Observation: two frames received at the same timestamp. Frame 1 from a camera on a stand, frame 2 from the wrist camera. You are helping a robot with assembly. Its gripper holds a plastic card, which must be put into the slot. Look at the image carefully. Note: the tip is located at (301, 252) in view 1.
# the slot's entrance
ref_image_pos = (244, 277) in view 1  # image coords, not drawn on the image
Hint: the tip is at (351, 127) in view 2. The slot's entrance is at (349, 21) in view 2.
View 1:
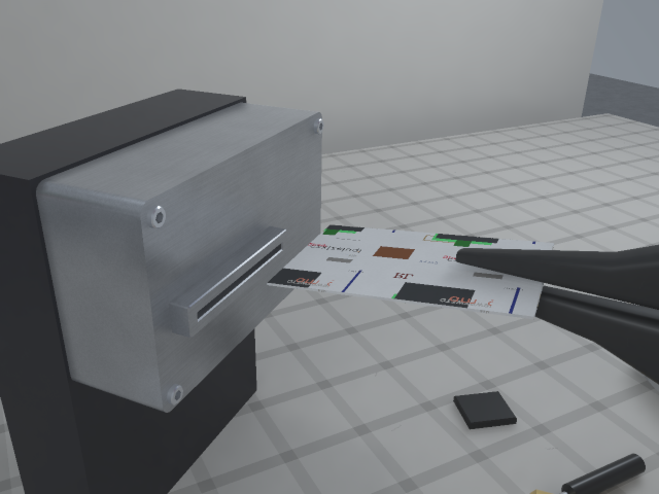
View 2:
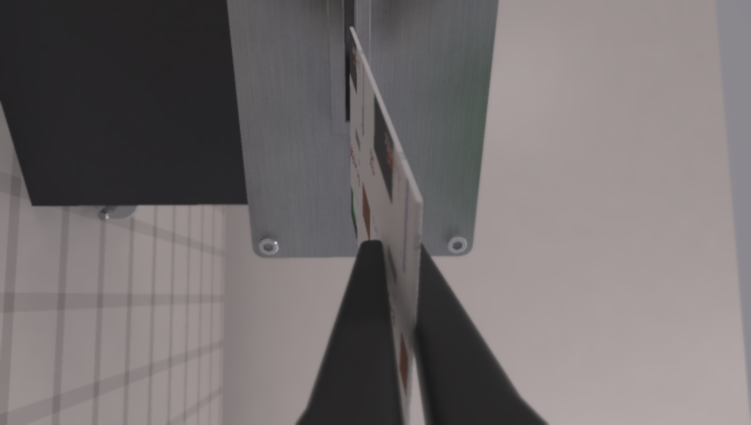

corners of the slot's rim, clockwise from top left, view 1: (197, 313), (281, 243), (282, 249), (198, 320)
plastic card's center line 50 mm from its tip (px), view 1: (433, 265)
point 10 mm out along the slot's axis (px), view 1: (270, 284)
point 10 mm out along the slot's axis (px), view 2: (349, 32)
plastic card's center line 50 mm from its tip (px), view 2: (378, 226)
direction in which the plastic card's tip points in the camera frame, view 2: [-0.14, -0.52, 0.84]
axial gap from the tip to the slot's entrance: 9.0 mm
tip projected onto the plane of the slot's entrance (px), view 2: (351, 114)
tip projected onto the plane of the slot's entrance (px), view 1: (279, 247)
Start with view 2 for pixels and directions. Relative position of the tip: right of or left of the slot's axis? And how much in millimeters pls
right, 0.6 mm
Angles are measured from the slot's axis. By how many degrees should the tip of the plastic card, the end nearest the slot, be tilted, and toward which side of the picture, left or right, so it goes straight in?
6° to the right
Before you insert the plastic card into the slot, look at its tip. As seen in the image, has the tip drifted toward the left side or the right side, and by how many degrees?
The left side, 6 degrees
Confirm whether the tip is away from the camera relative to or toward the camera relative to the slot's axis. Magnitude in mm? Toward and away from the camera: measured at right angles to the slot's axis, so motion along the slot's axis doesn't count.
away, 25.8 mm
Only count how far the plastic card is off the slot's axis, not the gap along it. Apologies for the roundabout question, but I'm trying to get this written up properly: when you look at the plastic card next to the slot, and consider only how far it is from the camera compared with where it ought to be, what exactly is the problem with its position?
It's too far from the camera
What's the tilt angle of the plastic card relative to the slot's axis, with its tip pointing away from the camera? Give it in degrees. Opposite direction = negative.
-1
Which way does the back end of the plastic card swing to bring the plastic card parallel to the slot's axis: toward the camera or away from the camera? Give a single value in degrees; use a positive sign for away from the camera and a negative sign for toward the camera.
-1
